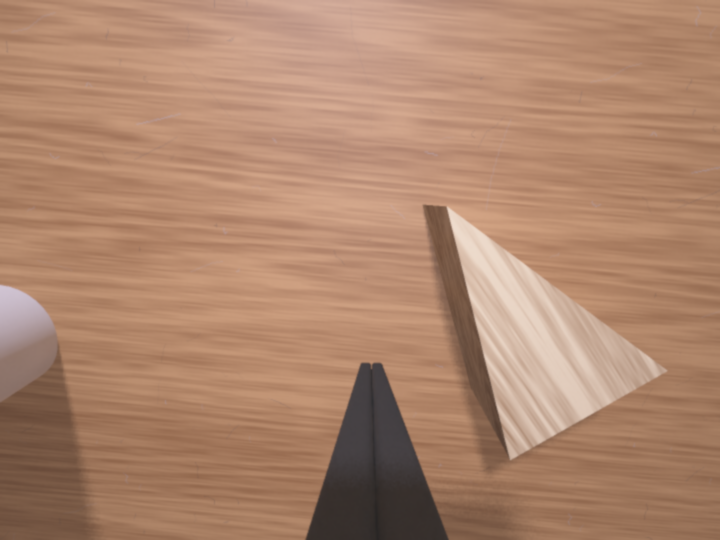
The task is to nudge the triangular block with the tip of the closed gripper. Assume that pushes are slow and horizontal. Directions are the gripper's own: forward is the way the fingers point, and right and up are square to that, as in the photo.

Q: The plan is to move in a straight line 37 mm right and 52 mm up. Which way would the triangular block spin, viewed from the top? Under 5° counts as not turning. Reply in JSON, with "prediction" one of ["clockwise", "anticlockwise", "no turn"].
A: {"prediction": "clockwise"}

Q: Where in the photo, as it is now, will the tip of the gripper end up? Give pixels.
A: (471, 251)

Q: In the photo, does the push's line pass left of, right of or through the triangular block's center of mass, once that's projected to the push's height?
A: Left of it
